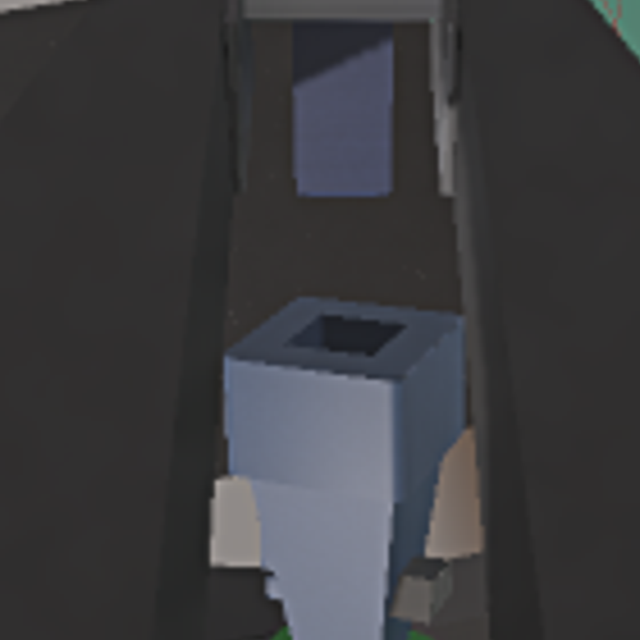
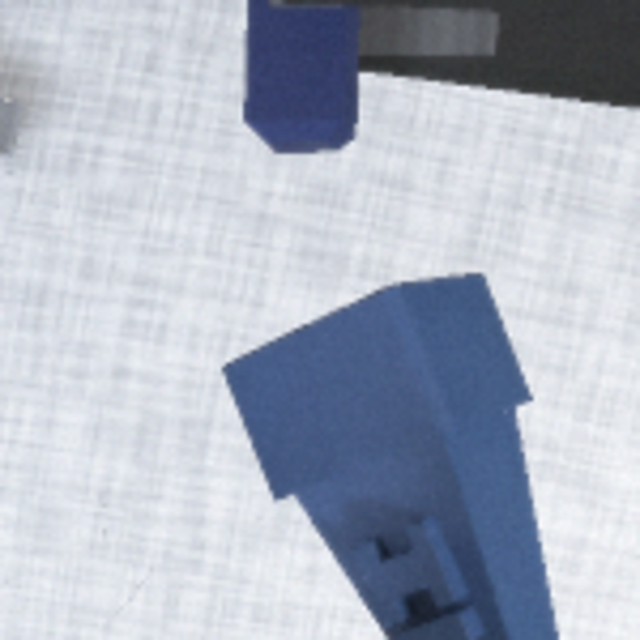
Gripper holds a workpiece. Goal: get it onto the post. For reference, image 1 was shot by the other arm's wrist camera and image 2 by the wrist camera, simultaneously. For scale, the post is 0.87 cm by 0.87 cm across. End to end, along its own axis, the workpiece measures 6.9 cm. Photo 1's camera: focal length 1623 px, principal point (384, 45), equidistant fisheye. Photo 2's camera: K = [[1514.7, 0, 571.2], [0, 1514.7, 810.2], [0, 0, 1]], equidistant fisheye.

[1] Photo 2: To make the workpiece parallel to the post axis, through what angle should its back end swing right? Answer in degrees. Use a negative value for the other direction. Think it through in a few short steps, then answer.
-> Leading end at (354, 316)
20 mm back along its center line: (437, 525)
If it were straight, that would be at (354, 541)
The difference has a component of 82.3 px right
At about 11.3 px/mm, that's 82.3 / 11.3 = 7.3 mm
Its back end leans asin(7.3 / 20) = 21° that way, so its leading end points left
So: -21
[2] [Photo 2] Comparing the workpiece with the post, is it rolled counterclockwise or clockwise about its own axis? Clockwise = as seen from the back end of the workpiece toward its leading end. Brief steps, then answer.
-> Across its leading end, its midline runs from (271, 355) to (443, 275)
Matched to the post, that would run from (256, 357) to (454, 276)
So it's rolled about 23° counterclockwise
So: Counterclockwise
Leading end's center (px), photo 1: (346, 334)
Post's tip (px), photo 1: (343, 179)
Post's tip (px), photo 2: (301, 147)
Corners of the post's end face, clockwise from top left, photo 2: (265, 142), (327, 140), (336, 151), (276, 154)
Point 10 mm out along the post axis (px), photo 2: (299, 257)
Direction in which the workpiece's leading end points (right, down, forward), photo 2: [-0.36, -0.90, -0.24]
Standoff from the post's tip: 15.4 mm
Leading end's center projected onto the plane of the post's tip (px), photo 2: (356, 145)
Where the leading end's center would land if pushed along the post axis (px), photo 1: (345, 210)
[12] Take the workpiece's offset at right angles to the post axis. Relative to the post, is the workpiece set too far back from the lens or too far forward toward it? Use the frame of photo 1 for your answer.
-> Too far forward toward the lens, 4.9 mm.
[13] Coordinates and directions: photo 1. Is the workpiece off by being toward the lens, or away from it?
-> Toward the lens, 4.9 mm.
